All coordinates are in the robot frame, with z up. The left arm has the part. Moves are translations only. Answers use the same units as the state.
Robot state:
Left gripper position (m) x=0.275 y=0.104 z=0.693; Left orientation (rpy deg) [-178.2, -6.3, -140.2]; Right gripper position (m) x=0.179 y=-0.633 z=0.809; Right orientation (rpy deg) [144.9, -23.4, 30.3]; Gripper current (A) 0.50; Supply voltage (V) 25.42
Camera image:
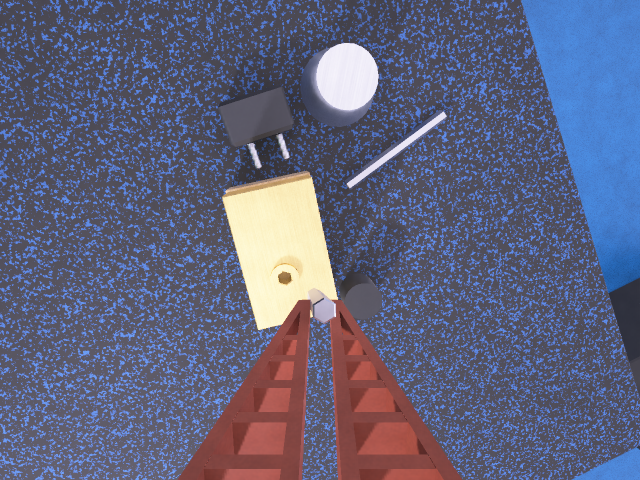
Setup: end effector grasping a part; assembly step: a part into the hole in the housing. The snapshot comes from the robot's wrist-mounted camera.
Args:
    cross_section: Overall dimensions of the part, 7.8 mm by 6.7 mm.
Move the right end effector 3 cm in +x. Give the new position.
x=0.209 y=-0.633 z=0.809
